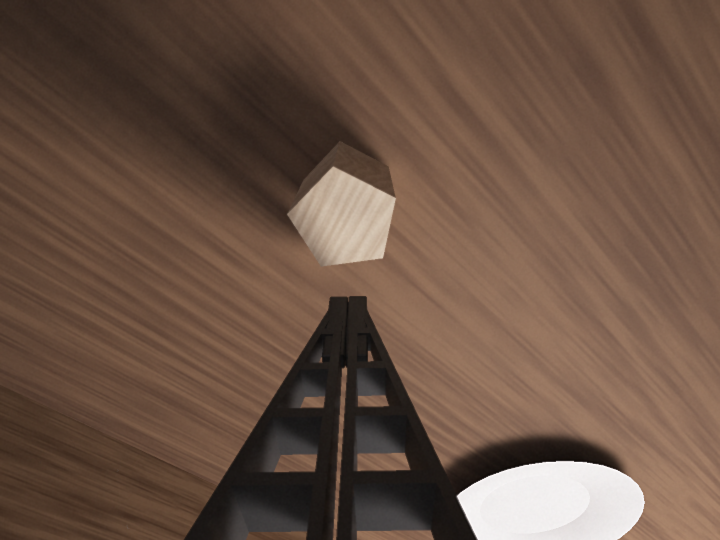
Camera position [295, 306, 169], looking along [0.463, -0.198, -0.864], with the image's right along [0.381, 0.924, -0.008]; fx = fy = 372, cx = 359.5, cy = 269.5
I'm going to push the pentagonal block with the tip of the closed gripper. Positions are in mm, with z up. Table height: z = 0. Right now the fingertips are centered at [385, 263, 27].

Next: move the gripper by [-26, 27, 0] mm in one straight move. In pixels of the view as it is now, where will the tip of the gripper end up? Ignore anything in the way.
[384, 234]

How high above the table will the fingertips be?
27 mm

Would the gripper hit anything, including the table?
Yes
